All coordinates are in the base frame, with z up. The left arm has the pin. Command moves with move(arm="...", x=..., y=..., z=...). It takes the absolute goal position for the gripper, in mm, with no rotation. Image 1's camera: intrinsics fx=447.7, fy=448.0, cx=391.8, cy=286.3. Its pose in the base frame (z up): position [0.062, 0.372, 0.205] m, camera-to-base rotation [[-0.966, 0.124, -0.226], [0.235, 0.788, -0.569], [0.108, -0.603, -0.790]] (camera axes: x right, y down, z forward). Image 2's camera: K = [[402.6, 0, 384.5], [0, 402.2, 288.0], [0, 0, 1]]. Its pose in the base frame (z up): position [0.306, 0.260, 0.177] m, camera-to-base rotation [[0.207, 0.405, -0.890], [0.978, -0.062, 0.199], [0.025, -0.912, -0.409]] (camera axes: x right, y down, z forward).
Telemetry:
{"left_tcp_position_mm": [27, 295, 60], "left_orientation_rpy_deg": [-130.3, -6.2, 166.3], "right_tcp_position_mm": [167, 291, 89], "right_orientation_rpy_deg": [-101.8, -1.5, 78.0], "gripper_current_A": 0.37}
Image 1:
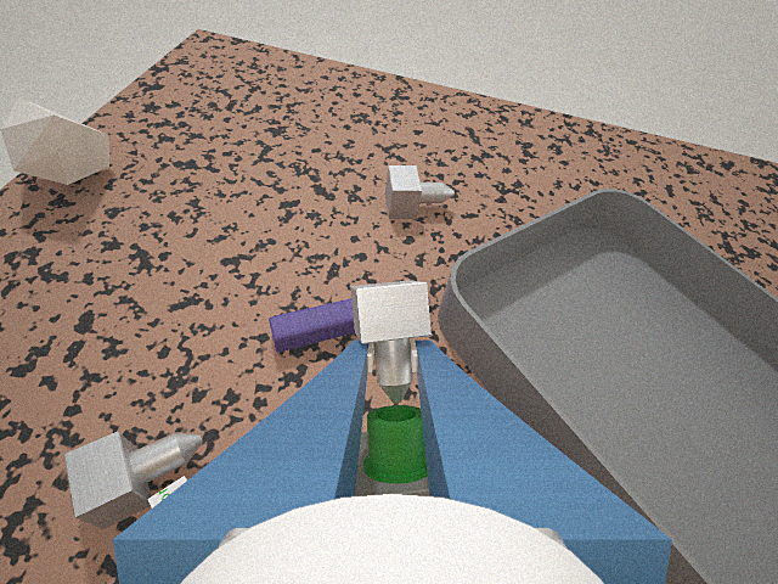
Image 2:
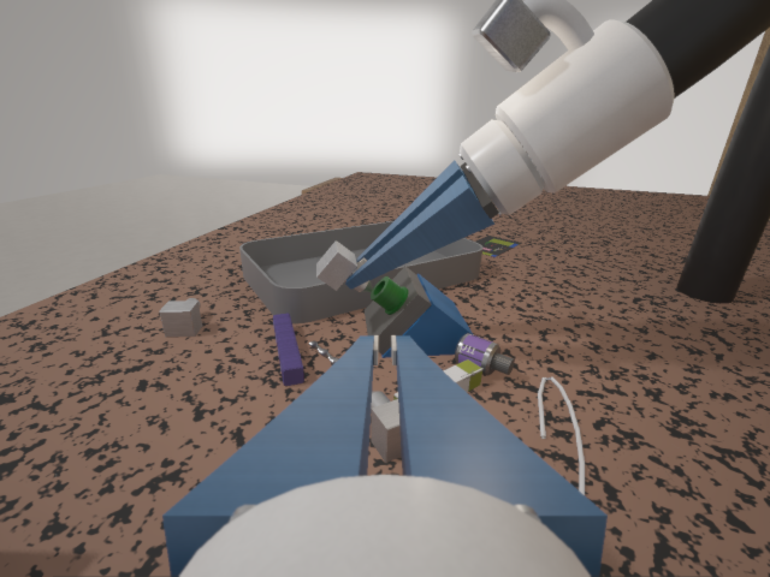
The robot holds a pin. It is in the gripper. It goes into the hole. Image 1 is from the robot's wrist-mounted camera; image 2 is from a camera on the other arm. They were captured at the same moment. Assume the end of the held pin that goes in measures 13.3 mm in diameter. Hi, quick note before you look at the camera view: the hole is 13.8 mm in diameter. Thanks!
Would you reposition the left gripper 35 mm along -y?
move(arm="left", x=27, y=260, z=60)
